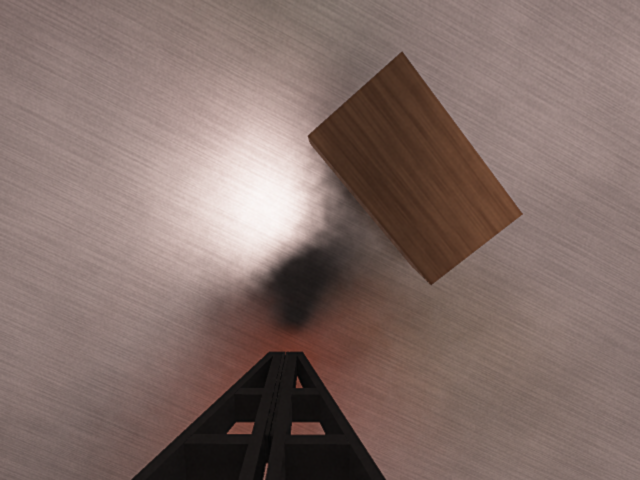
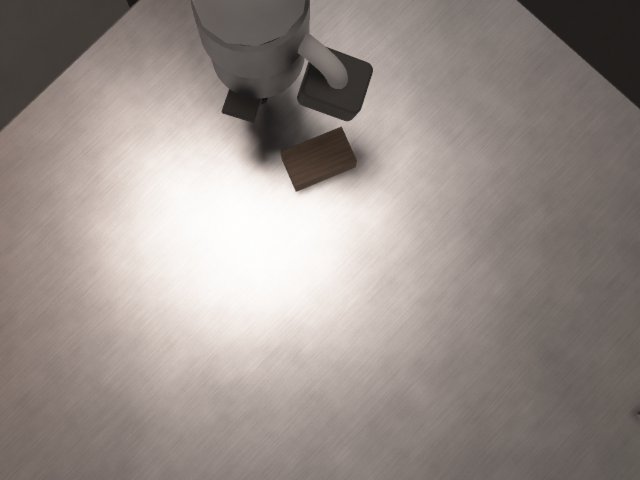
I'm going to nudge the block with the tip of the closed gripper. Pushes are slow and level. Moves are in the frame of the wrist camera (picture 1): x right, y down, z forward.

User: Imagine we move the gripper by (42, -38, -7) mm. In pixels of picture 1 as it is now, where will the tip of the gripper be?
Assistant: (435, 233)

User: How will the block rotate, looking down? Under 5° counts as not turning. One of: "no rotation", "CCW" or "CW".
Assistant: CCW
